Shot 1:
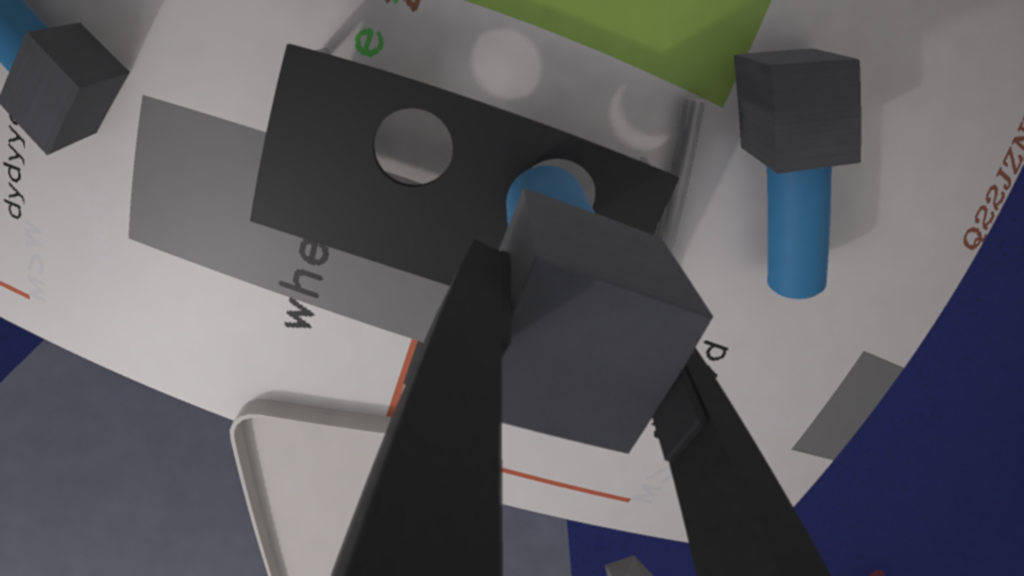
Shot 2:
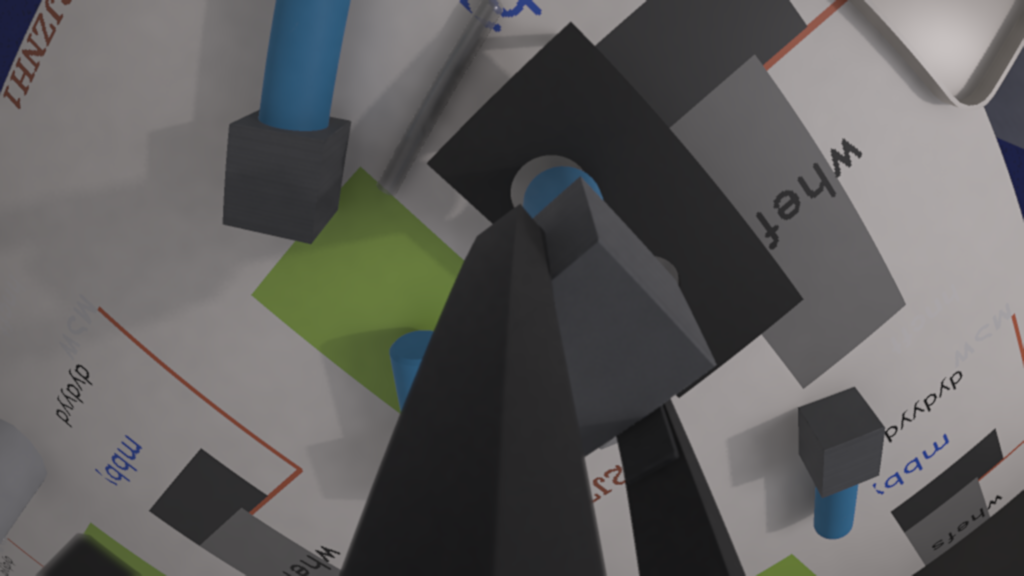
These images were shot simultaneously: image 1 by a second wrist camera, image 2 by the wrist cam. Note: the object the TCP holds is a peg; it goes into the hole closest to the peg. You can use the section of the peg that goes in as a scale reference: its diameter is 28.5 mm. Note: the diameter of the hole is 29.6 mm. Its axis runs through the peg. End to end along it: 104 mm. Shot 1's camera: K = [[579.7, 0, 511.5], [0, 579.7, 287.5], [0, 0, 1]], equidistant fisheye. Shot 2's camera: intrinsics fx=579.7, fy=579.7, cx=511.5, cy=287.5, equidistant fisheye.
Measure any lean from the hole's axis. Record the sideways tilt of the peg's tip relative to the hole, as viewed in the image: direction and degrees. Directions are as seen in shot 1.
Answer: Left, 2°
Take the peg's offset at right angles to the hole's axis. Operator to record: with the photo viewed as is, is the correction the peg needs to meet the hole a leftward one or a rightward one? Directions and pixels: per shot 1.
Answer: Rightward
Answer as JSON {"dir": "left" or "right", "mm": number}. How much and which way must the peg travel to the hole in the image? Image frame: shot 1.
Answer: {"dir": "right", "mm": 4}
